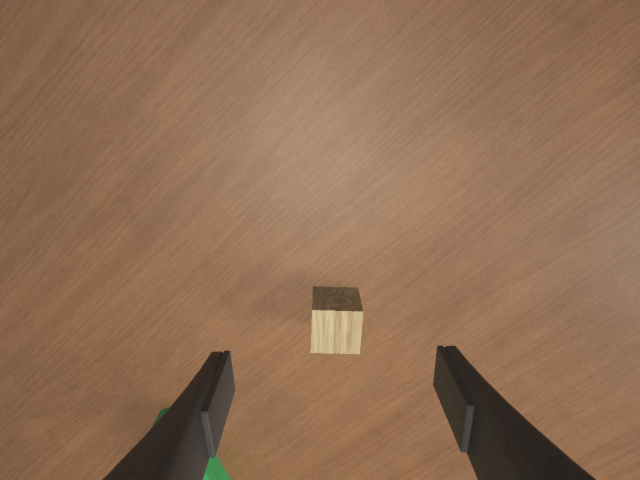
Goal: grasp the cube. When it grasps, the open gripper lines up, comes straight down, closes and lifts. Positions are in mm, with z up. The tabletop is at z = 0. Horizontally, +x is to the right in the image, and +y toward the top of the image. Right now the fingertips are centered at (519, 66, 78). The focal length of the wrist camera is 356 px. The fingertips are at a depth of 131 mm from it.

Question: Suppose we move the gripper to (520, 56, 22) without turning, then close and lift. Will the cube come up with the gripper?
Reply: Yes.

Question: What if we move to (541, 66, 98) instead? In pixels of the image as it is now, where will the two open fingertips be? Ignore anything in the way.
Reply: (286, 412) and (521, 406)

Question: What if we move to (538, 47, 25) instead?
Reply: (294, 330) and (435, 326)
